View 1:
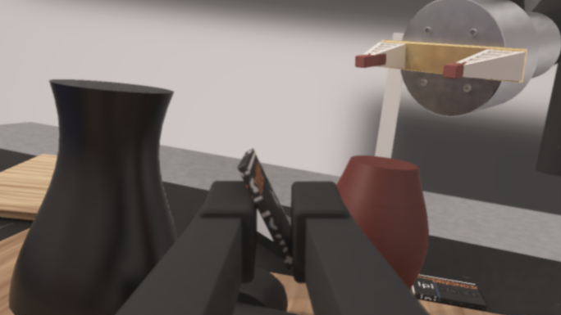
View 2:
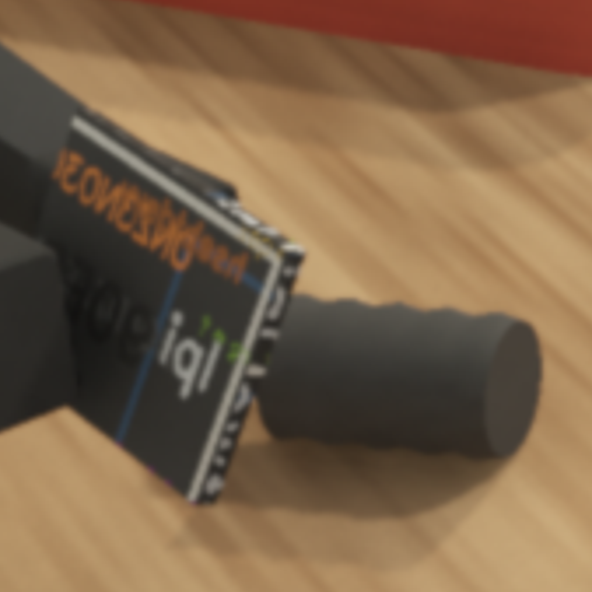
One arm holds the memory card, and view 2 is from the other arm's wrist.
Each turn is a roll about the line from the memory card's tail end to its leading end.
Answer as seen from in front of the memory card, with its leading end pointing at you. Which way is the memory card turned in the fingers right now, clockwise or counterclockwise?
clockwise

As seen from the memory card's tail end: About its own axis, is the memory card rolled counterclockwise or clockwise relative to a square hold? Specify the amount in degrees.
26° counterclockwise

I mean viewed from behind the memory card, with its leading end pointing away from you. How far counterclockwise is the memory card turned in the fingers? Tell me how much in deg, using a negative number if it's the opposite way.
+26

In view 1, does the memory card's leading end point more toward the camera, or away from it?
away
